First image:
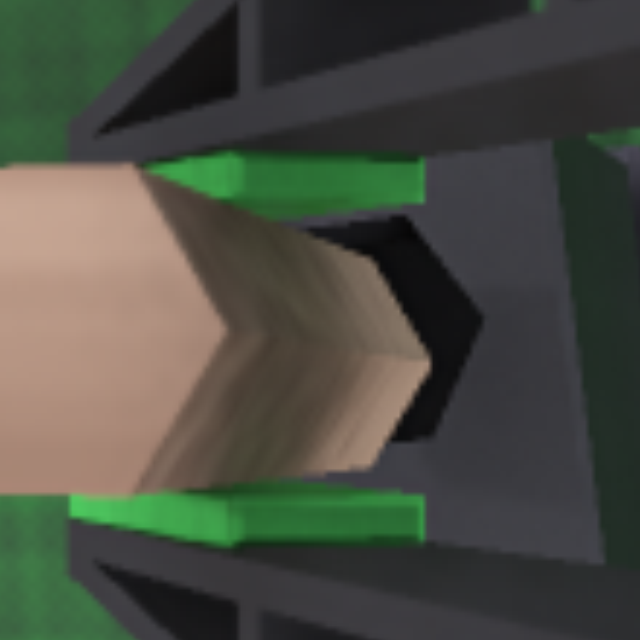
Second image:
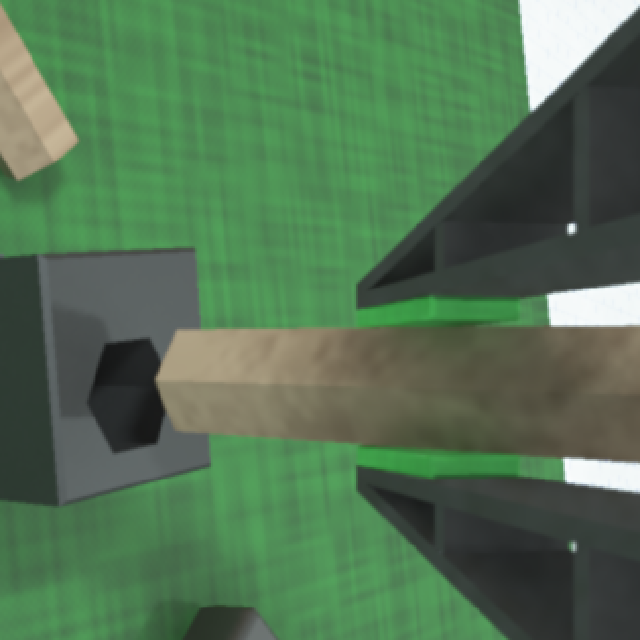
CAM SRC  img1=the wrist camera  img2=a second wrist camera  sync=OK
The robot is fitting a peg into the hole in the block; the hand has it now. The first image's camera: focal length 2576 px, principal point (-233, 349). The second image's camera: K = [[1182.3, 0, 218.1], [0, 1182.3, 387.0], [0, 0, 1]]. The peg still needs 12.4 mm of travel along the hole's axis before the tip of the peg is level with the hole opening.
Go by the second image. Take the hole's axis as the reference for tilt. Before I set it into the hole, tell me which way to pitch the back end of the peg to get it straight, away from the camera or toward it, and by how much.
Away from the camera by 4°

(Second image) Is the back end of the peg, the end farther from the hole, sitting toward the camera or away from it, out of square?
Toward the camera

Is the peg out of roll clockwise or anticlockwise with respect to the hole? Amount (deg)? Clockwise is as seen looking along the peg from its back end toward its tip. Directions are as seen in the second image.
clockwise, 7°

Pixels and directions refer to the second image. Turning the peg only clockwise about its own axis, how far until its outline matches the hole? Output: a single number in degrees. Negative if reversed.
-7

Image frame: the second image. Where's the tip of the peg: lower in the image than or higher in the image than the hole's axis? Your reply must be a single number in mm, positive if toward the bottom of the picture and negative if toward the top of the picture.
-2.2

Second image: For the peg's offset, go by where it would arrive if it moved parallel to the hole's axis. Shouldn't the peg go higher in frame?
No

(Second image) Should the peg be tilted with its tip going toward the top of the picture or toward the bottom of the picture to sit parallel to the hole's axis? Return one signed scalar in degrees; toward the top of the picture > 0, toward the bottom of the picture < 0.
-1
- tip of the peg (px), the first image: (310, 363)
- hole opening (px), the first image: (354, 334)
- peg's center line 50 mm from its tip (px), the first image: (146, 343)
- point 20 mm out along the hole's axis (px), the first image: (289, 329)
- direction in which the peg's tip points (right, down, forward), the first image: [0.36, 0.02, 0.93]
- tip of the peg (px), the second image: (196, 380)
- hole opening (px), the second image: (131, 394)
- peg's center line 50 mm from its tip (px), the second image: (514, 390)
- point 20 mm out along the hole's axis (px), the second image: (237, 396)
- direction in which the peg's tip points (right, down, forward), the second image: [-0.73, -0.02, 0.68]
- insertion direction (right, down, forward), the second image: [-0.77, -0.01, 0.64]
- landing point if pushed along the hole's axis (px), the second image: (133, 380)
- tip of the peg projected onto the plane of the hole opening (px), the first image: (349, 364)

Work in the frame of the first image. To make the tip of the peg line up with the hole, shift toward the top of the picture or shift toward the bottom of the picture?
up

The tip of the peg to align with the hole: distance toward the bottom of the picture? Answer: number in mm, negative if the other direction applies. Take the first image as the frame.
-2.2
